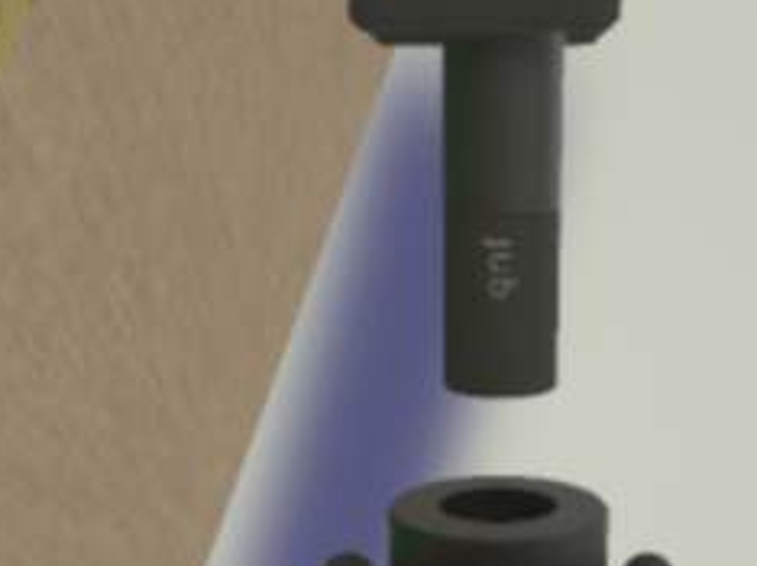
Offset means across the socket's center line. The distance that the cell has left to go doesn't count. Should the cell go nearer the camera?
Yes
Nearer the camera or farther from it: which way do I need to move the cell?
Nearer the camera.
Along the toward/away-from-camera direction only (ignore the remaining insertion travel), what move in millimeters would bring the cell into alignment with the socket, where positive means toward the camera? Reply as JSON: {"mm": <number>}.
{"mm": 4}
